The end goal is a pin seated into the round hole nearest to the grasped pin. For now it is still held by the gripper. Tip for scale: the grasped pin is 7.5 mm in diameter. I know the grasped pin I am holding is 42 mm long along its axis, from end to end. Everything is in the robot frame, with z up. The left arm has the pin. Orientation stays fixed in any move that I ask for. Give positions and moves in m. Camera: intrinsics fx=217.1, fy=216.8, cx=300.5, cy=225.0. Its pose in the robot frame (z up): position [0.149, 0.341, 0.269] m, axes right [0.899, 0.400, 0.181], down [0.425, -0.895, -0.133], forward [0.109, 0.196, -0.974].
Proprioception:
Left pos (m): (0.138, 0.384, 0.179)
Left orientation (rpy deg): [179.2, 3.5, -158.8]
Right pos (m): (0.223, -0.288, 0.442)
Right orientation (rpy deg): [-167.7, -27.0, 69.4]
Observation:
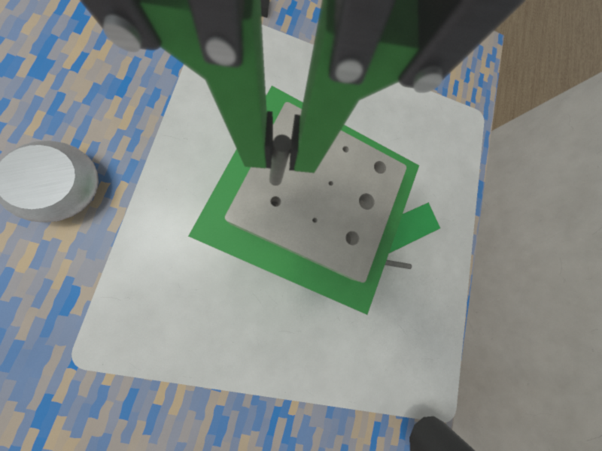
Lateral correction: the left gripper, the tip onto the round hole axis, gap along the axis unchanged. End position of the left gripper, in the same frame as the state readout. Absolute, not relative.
(0.142, 0.381, 0.179)
